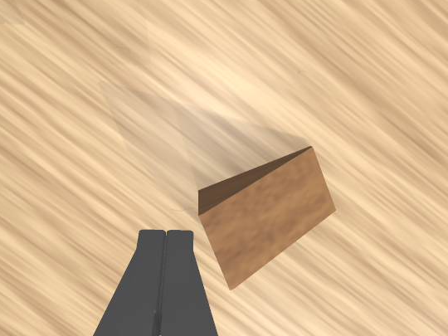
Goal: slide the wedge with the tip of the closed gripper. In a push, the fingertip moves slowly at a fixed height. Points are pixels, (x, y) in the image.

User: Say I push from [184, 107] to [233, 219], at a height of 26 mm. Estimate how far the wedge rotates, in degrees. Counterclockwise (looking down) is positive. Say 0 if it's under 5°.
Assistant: 25

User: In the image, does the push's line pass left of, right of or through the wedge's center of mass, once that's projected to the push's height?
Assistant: Left of it

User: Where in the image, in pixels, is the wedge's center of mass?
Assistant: [254, 214]

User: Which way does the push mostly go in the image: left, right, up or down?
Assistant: down
